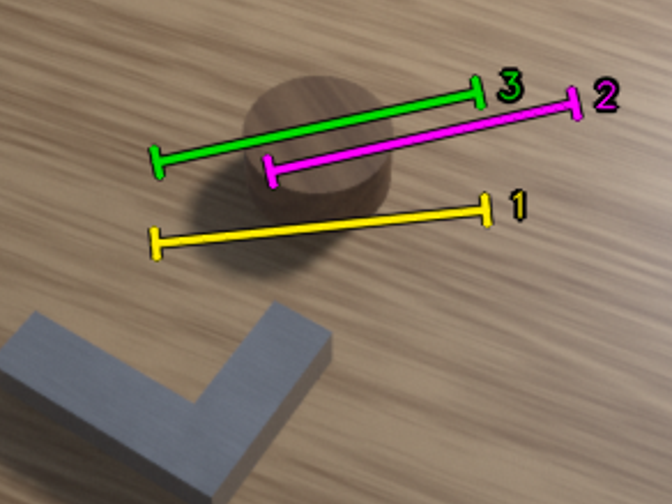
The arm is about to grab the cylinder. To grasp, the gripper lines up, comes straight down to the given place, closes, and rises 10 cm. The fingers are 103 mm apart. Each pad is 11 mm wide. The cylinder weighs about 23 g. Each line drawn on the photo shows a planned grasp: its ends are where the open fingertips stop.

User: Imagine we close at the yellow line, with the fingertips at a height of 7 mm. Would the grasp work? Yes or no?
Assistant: No
